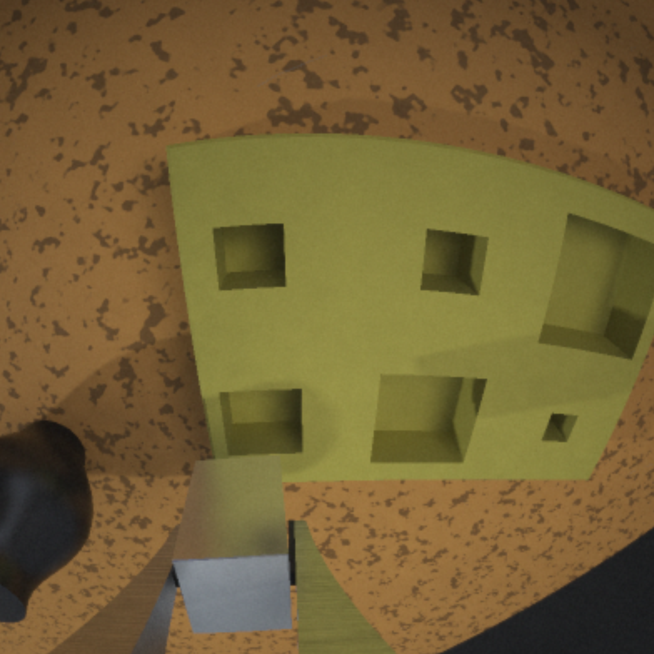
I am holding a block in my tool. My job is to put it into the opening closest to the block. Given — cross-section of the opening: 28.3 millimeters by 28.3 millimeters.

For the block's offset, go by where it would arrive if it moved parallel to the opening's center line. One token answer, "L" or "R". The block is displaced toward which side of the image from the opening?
L
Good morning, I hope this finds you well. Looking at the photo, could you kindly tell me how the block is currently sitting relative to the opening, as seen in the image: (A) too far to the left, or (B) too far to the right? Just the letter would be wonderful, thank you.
A
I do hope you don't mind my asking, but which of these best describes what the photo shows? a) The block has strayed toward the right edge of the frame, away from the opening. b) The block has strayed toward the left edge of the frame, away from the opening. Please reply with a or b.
b
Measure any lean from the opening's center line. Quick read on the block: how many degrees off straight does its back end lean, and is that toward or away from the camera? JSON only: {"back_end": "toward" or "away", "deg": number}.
{"back_end": "toward", "deg": 12}
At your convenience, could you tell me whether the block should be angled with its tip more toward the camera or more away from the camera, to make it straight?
Toward
